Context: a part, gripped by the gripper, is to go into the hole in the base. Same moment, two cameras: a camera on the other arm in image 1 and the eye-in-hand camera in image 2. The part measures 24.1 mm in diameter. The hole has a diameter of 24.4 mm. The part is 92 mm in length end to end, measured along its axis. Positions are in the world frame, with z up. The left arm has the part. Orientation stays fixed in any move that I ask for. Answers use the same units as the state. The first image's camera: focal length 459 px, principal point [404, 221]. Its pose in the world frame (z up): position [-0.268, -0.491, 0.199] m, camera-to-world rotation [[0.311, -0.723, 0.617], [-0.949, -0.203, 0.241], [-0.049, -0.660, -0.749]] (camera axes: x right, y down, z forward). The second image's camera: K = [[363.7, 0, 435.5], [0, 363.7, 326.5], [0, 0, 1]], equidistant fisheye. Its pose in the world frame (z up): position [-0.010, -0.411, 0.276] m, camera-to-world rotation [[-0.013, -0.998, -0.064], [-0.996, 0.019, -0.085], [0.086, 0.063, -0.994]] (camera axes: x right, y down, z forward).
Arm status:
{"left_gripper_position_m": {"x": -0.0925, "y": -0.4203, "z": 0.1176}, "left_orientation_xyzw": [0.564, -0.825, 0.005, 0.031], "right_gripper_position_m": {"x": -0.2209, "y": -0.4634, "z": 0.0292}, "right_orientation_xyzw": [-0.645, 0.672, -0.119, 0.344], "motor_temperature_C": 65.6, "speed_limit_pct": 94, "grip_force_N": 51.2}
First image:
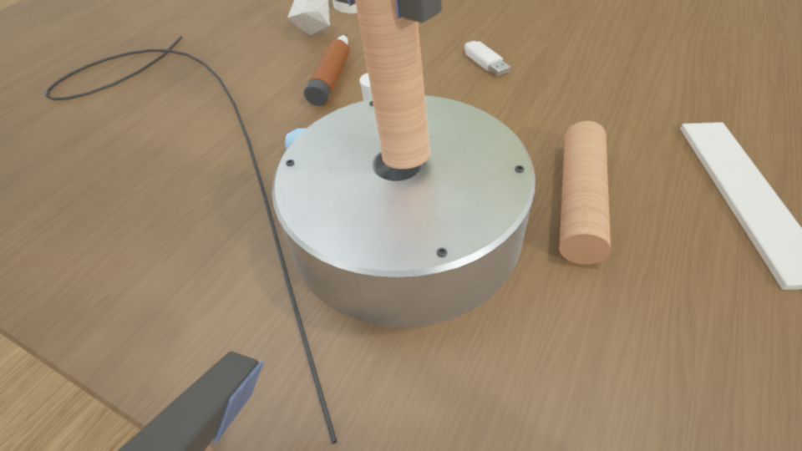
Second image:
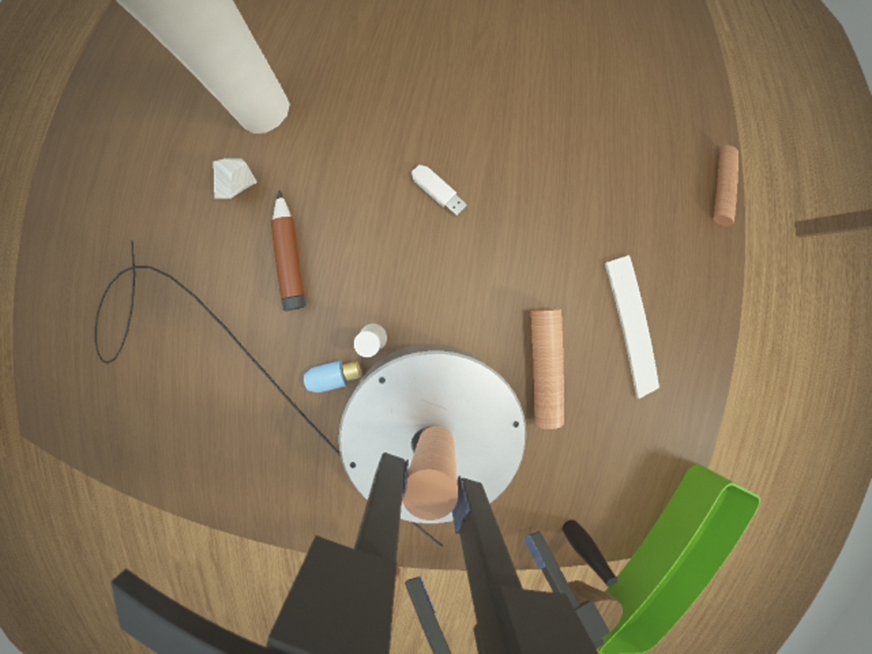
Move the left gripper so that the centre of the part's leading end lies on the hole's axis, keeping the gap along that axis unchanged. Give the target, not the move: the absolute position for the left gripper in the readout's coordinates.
{"x": -0.0948, "y": -0.4161, "z": 0.1176}

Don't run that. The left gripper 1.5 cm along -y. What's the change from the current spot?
{"x": 0.0000, "y": -0.0150, "z": 0.0000}
